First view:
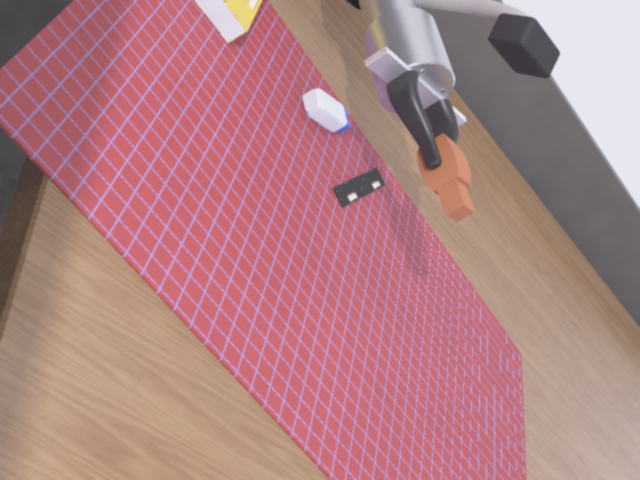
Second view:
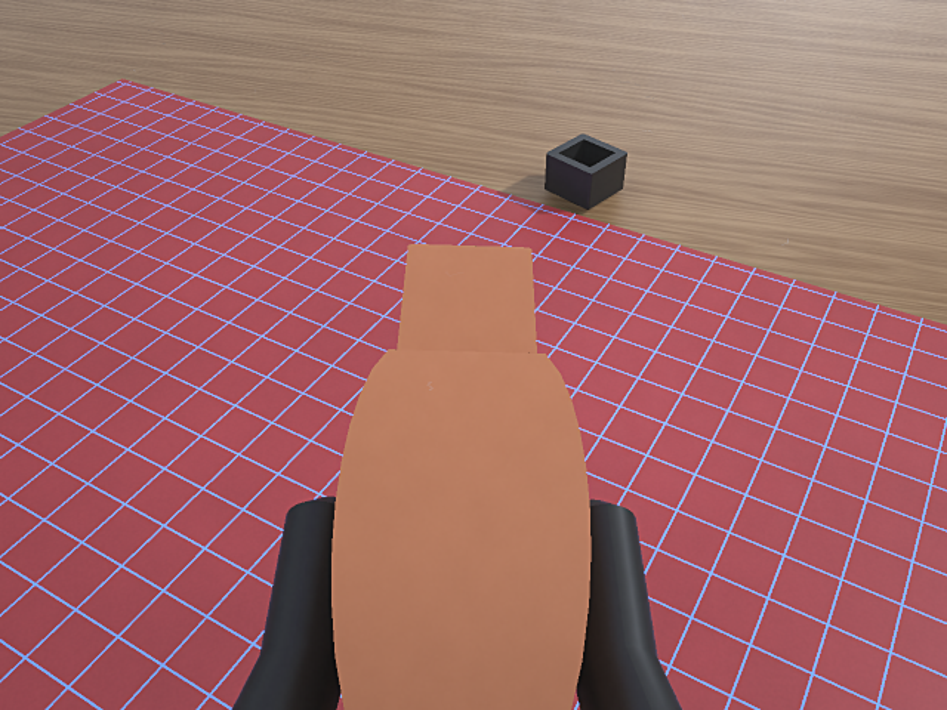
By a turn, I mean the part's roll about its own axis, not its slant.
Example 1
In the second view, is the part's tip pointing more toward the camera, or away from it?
Away
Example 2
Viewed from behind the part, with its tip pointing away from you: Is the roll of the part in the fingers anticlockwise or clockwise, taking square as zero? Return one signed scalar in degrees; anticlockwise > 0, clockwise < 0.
0
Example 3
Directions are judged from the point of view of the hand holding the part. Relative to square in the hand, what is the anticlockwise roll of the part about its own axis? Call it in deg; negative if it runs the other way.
0
